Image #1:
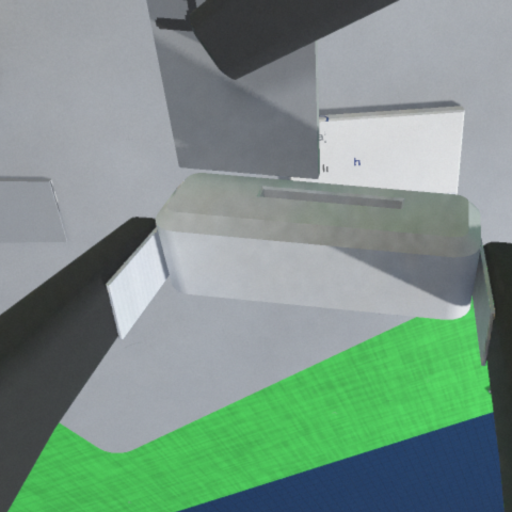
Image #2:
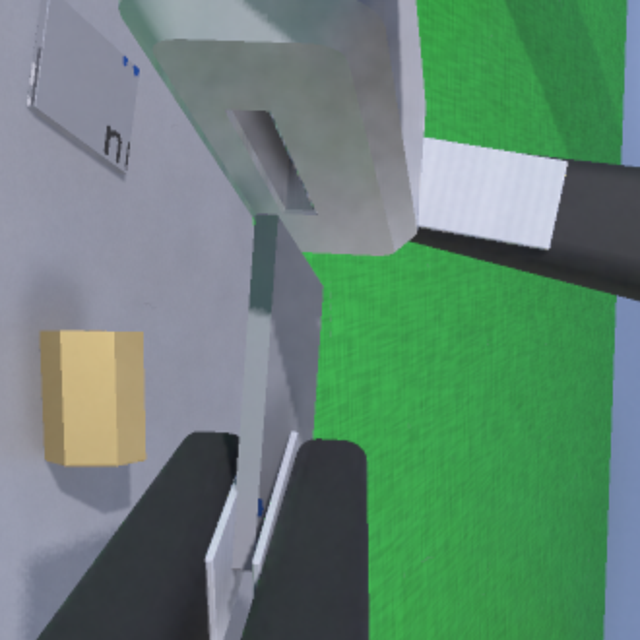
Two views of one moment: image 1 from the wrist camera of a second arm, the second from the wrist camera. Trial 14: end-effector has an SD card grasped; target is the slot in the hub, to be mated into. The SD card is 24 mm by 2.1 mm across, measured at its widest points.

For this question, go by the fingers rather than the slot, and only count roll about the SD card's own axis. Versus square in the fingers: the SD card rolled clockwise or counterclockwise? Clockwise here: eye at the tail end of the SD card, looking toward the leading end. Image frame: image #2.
Counterclockwise

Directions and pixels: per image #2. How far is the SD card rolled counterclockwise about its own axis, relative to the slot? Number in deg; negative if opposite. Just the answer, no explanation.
2

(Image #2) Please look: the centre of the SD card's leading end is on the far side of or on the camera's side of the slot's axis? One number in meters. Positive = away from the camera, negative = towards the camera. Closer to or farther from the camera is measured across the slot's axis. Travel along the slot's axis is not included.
0.0140

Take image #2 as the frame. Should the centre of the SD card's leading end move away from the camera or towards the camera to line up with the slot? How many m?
Towards, 0.0140 m
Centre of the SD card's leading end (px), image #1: (250, 171)
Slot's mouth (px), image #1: (331, 197)
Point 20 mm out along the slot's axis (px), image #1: (327, 83)
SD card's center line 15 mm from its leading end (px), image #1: (240, 85)
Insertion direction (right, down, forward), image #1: [-0.03, 0.76, 0.65]
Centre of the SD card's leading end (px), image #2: (293, 252)
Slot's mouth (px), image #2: (277, 169)
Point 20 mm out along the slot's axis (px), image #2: (261, 398)
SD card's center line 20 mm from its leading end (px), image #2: (279, 450)
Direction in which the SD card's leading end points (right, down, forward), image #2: [0.07, -1.00, 0.03]
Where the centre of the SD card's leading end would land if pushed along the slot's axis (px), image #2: (295, 218)
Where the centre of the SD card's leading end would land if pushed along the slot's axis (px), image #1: (252, 188)
